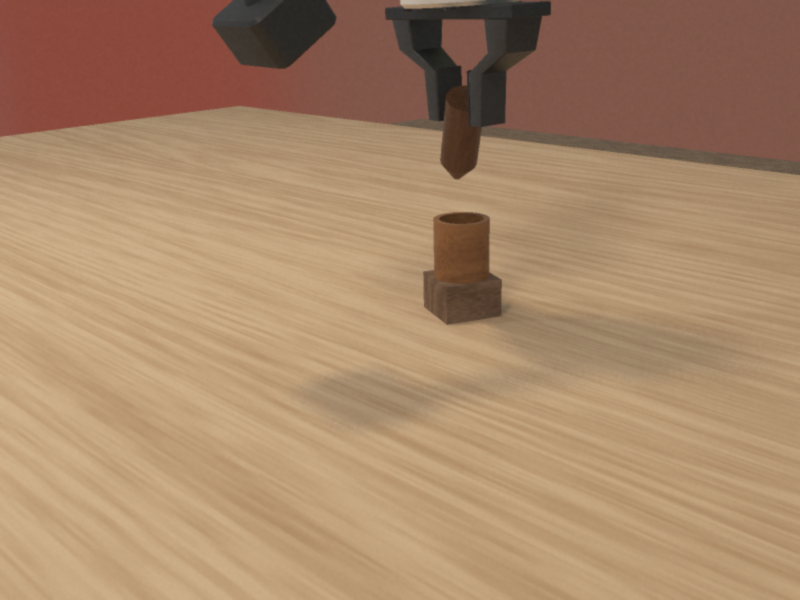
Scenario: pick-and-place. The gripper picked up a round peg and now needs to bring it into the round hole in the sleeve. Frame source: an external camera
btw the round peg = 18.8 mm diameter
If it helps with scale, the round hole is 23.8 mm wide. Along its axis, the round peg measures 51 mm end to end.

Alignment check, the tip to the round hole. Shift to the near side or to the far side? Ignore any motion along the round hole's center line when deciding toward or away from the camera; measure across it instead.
Far side

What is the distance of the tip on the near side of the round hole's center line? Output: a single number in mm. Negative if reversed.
+5.1

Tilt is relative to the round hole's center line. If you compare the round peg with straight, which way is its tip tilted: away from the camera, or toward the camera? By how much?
Away from the camera, 33 degrees

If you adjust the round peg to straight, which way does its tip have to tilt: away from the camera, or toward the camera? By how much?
Toward the camera, 33 degrees

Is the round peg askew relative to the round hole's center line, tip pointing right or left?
Left

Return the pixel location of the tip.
(456, 176)

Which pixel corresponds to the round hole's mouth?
(461, 218)

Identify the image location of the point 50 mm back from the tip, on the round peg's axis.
(465, 99)

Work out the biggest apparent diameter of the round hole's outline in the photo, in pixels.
45 px

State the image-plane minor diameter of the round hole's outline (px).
11 px

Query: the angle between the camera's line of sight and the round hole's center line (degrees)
76°

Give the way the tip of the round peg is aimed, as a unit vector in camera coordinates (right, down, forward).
[-0.04, 0.62, 0.78]

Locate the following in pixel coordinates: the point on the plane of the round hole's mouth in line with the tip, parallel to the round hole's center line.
(457, 220)

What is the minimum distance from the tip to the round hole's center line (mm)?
5.6 mm
